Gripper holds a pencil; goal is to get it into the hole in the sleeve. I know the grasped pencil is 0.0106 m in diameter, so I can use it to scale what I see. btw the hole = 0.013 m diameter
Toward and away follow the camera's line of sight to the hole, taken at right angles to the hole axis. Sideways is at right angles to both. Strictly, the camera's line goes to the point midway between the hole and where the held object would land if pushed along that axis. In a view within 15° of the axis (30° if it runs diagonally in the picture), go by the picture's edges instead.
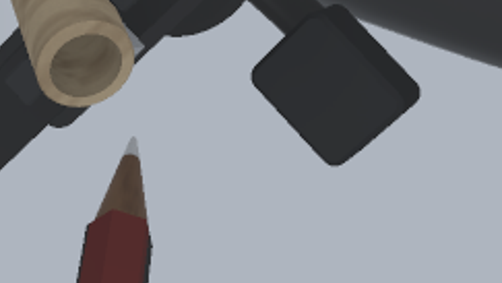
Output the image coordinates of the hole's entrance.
x=86, y=66
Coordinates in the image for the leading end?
x=133, y=139
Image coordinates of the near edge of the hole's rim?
x=74, y=37
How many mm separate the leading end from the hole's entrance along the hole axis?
19.4 mm
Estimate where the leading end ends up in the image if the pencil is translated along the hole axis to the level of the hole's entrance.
x=106, y=75
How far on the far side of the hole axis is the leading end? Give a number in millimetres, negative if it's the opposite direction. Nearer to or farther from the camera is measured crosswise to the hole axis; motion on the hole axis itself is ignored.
3.6
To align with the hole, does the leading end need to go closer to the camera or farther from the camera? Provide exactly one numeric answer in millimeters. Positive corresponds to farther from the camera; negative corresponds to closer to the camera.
-3.6
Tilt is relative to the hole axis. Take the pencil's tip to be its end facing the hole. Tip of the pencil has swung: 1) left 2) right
2
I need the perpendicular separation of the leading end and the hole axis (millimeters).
4.5 mm
